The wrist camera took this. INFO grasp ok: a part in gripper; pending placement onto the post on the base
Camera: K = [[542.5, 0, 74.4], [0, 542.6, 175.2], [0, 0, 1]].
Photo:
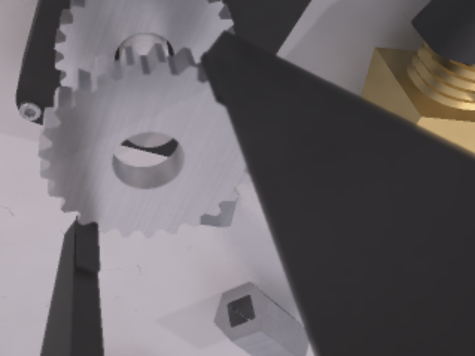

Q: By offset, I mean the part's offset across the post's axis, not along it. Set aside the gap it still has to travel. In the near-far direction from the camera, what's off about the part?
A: It's too far from the camera.

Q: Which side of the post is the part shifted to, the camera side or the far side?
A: The far side, 2 mm.

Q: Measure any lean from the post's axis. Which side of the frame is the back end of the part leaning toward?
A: Right

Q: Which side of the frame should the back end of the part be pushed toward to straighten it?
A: Left

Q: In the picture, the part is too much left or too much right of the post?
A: Too much left

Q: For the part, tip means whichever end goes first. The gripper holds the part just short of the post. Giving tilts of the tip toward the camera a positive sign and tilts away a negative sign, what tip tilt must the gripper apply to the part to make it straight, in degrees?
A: +5°

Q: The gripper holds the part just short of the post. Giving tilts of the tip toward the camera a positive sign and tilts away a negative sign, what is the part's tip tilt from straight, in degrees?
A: -5°
